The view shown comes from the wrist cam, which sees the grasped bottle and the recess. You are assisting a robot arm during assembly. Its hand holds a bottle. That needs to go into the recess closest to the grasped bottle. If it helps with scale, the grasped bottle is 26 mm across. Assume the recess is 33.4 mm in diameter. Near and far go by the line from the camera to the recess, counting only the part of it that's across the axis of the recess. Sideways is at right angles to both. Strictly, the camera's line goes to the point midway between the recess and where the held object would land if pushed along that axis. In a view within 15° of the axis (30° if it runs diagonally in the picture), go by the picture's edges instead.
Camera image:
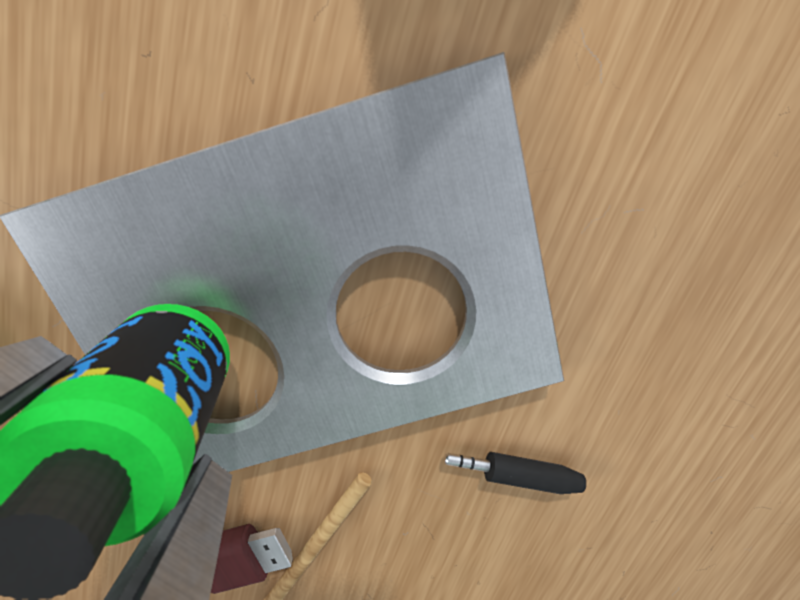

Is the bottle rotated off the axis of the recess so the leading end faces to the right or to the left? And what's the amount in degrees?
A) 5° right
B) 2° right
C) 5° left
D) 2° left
C
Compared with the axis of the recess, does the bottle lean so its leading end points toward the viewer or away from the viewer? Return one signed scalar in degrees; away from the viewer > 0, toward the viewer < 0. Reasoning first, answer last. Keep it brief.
If it were straight, the bottle would be seen about 36° from end-on
It's seen about 28° from end-on
Its tail end leans 36 - 28 = 8° toward the viewer, so its leading end points away from the viewer
Final answer: 8
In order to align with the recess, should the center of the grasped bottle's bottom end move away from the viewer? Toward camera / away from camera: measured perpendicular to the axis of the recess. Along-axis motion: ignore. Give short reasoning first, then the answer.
Leading end at (175, 352), recess at (210, 373)
Gap along the axis ≈ 3.1 mm
Pushed straight in, it lands at (180, 346)
Its miss has a component of 5.7 px toward the viewer
Scale that way ≈ 3.45 px/mm
Offset = 5.7 / 3.45 = 1.7 mm
Final answer: Yes
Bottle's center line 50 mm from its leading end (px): (71, 502)
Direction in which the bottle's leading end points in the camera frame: [-0.19, -0.30, 0.93]
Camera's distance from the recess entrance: 12.3 cm
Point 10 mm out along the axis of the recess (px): (195, 395)
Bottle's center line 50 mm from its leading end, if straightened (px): (14, 520)
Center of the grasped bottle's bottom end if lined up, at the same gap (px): (206, 380)
